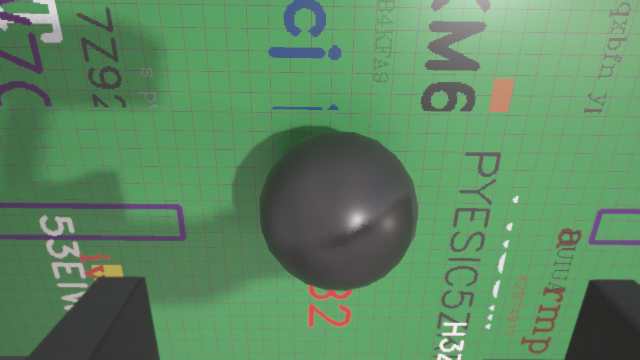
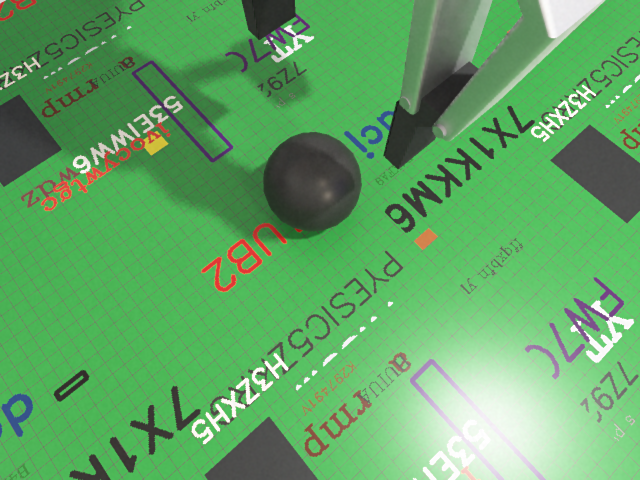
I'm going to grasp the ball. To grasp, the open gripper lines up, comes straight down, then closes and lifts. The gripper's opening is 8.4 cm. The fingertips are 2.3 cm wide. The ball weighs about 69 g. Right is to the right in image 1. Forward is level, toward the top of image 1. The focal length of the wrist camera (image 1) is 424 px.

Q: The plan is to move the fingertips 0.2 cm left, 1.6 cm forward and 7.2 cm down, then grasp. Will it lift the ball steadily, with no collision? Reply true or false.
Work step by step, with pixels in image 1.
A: Open fingertips: [216, 135] and [462, 138]
Their height above the table: 3.8 cm
Way in: clear.
The fingers overlap it by 1.4 cm from their tips.
They meet a corner or a slope.
That's too steep for friction to hold.
Answer: false

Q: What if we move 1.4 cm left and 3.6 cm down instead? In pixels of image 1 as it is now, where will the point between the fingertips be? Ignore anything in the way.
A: [303, 233]

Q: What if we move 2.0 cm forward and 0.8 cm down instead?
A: [364, 215]

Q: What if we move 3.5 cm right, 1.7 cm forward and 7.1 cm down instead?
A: [450, 135]

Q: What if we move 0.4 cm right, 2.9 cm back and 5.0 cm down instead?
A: [356, 287]

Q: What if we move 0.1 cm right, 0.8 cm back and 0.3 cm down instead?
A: [366, 347]

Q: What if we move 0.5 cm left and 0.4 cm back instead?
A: [340, 341]
